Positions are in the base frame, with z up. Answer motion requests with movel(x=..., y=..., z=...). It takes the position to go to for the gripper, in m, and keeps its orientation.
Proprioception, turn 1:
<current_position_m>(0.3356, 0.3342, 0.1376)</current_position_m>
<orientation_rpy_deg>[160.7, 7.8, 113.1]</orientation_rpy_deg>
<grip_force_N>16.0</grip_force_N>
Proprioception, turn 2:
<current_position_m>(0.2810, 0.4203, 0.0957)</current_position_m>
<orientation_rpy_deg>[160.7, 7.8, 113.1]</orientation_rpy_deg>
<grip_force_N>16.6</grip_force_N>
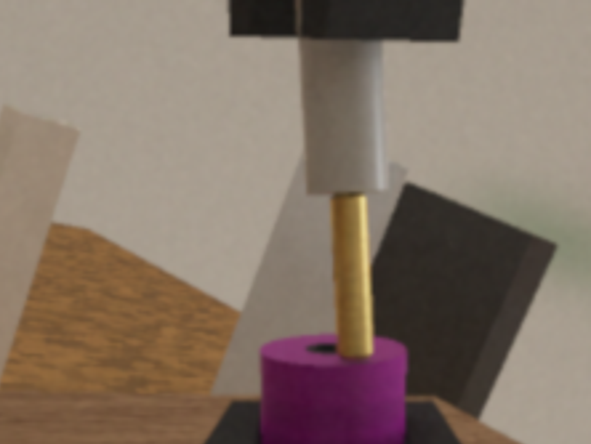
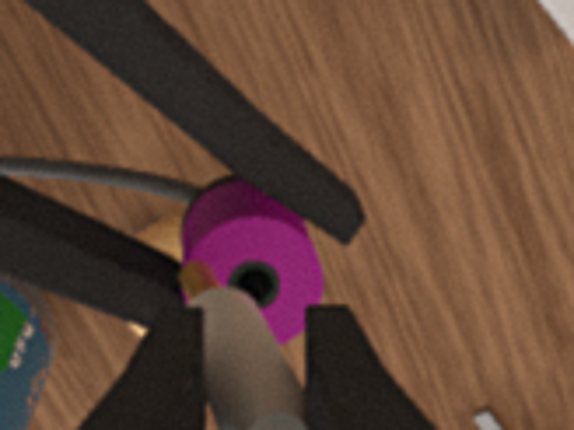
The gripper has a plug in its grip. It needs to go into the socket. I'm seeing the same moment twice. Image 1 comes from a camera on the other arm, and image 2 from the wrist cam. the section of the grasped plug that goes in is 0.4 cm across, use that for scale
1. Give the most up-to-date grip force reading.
16.6 N
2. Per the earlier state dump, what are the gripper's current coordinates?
(0.2810, 0.4203, 0.0957)
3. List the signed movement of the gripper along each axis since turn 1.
(-0.0546, 0.0861, -0.0419)
